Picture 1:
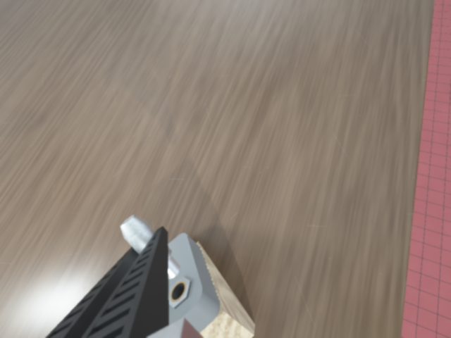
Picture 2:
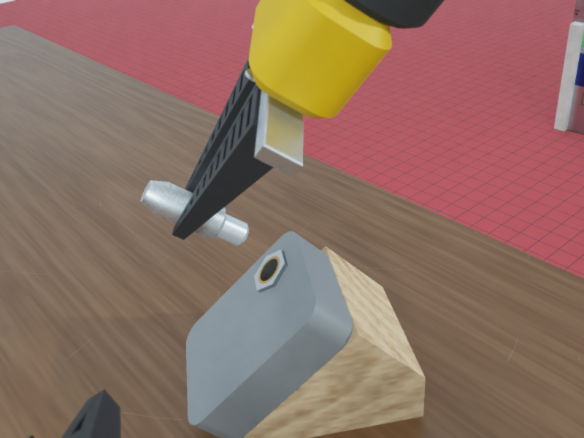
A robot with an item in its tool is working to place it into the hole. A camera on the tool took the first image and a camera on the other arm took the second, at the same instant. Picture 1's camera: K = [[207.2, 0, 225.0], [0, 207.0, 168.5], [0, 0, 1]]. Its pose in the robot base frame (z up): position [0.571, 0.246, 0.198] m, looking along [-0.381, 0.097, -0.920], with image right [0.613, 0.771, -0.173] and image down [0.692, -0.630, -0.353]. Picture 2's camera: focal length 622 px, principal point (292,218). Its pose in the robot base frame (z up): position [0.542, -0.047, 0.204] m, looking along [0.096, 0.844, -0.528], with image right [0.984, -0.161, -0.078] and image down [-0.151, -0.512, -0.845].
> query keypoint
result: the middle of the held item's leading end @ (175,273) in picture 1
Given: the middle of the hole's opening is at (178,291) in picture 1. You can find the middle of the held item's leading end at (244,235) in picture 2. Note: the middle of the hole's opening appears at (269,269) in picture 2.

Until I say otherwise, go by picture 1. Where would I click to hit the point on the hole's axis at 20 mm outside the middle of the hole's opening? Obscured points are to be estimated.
(159,276)
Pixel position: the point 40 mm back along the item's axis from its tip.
(135,230)
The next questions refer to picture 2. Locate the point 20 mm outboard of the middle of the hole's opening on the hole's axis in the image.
(235,247)
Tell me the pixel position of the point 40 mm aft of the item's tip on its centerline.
(163,199)
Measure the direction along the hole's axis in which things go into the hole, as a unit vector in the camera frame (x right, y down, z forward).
[0.72, 0.52, 0.45]
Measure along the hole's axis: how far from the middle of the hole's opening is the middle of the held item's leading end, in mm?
15.8 mm
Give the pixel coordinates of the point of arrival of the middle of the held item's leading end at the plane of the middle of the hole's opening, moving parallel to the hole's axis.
(270,253)
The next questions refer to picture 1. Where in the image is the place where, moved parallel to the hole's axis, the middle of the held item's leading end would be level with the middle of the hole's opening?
(189,285)
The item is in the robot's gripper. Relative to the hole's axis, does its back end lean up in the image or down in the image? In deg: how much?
up, 8°
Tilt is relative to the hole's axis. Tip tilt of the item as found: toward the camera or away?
As found, the tip is tilted 9° toward the camera.
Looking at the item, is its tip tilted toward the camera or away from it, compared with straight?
toward
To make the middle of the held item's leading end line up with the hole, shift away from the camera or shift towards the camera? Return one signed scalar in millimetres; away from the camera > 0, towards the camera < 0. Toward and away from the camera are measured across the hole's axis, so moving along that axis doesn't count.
7.2
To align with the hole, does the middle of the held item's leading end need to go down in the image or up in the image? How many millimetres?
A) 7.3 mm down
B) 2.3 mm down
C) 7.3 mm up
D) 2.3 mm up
A
